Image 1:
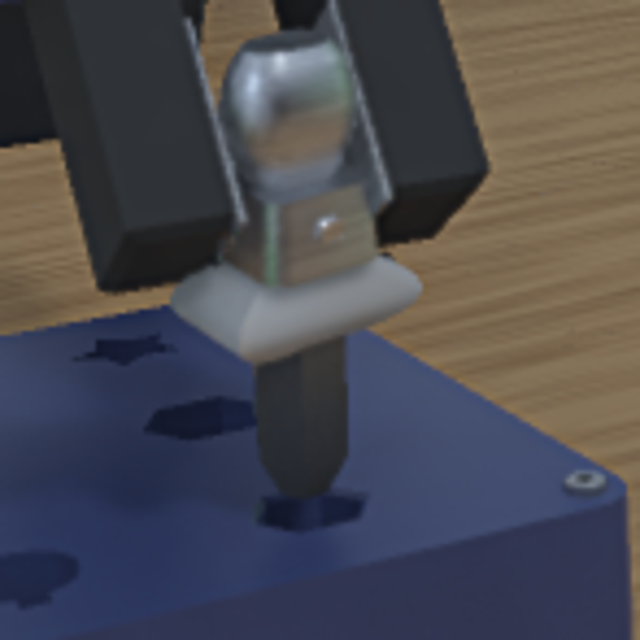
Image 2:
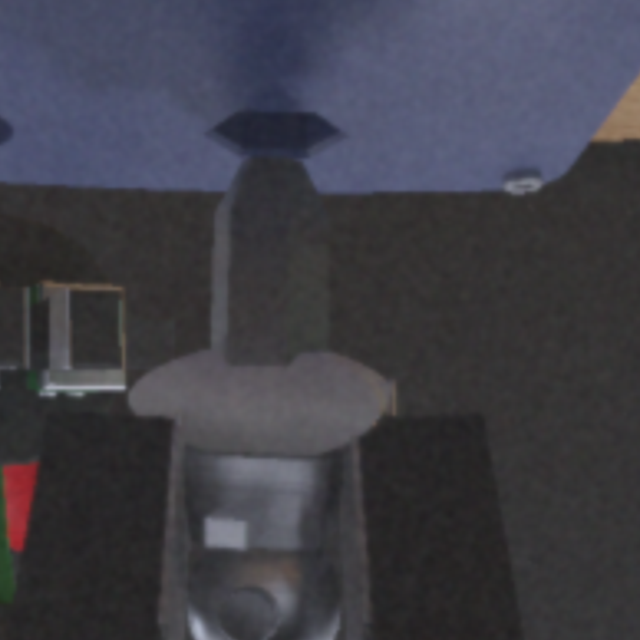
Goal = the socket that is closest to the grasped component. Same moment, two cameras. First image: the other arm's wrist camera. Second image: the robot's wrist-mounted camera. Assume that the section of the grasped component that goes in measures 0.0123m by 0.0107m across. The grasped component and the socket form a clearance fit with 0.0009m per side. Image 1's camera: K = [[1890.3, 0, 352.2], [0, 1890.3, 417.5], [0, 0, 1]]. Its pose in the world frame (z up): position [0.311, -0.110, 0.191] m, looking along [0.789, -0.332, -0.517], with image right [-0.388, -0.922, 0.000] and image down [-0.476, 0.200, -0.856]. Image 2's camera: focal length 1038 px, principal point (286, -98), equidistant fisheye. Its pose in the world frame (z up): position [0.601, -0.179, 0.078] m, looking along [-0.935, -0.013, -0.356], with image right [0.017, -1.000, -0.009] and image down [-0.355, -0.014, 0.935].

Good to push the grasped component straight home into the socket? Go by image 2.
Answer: Not yet. Swing the grasped component's tail end 11° toward the camera, pivoting on its leading end. Twist it 12° clockwise, as seen from its tail end. Then guide it straight in.
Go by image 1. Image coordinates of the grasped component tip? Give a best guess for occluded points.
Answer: (304, 486)
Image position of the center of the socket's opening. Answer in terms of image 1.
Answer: (309, 508)
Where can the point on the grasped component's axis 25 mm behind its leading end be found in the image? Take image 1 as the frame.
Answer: (296, 299)
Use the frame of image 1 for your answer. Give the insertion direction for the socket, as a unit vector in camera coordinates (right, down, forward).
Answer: [0.09, 0.94, 0.32]
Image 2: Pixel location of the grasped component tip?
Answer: (272, 160)
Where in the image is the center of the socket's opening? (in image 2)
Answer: (275, 135)
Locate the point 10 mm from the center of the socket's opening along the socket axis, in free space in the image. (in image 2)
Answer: (274, 223)
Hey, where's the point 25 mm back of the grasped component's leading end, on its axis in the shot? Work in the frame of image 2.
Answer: (267, 393)
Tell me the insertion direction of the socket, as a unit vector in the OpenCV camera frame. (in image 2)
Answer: [0.00, -0.83, 0.56]
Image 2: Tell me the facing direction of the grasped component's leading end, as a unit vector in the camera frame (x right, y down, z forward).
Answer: [0.02, -0.92, 0.40]
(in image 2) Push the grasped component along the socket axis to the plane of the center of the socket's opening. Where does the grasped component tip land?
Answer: (272, 135)
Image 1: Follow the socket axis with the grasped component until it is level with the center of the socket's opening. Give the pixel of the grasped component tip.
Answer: (306, 508)
